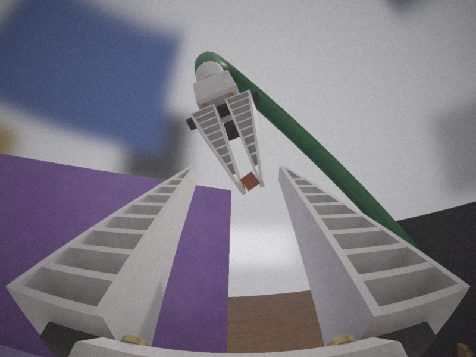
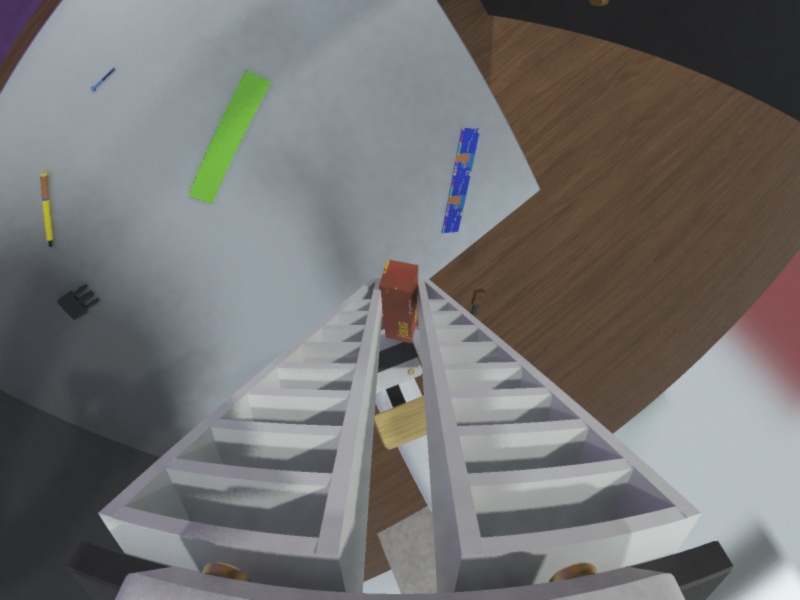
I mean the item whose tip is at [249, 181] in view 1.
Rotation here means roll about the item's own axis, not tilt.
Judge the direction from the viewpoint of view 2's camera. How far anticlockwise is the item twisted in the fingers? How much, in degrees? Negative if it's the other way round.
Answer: -14

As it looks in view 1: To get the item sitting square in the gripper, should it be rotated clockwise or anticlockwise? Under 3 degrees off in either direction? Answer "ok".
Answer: clockwise

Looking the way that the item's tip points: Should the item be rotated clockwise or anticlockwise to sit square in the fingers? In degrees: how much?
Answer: 14 degrees anticlockwise
